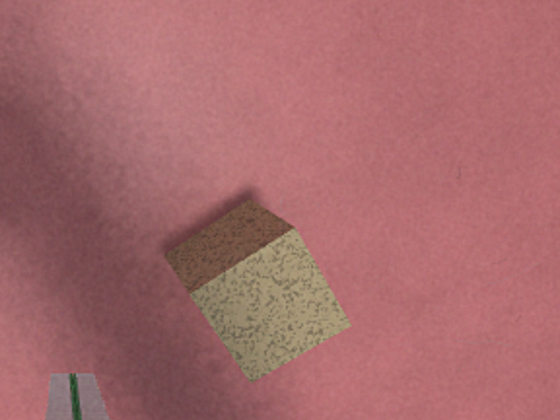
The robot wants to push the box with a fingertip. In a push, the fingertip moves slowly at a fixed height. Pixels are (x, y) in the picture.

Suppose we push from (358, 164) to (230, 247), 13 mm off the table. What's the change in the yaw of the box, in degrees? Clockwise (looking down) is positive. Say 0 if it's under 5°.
-53
